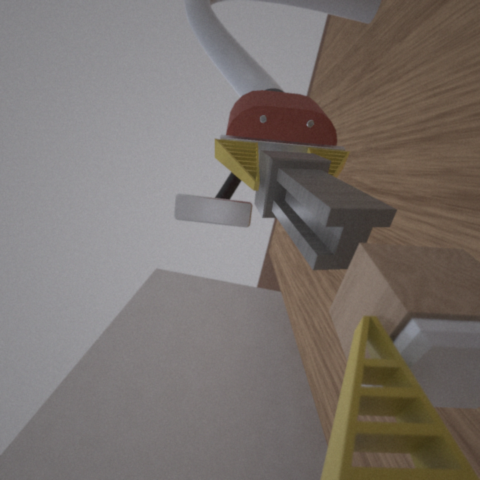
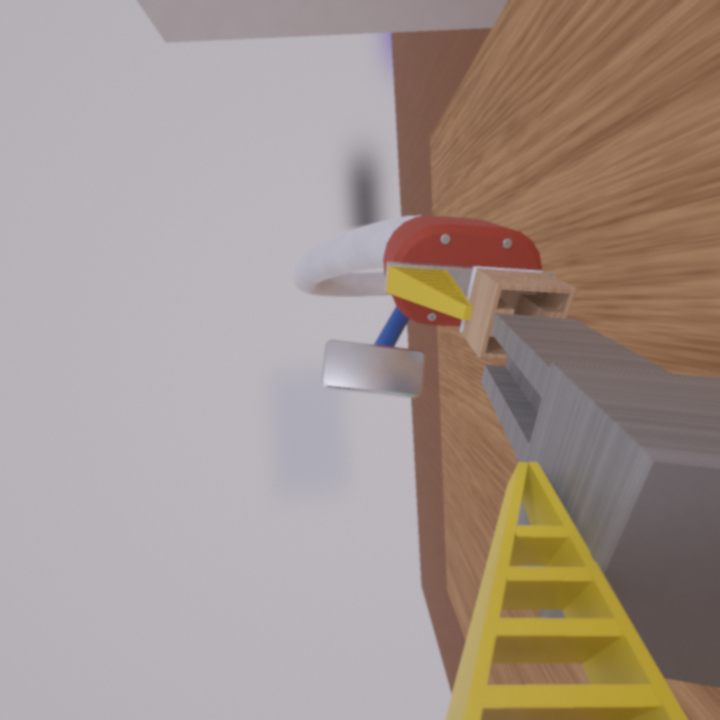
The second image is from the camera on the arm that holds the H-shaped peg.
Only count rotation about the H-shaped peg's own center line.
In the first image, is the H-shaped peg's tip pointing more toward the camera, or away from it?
Toward
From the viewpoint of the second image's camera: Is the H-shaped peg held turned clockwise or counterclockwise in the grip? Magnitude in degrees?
0°
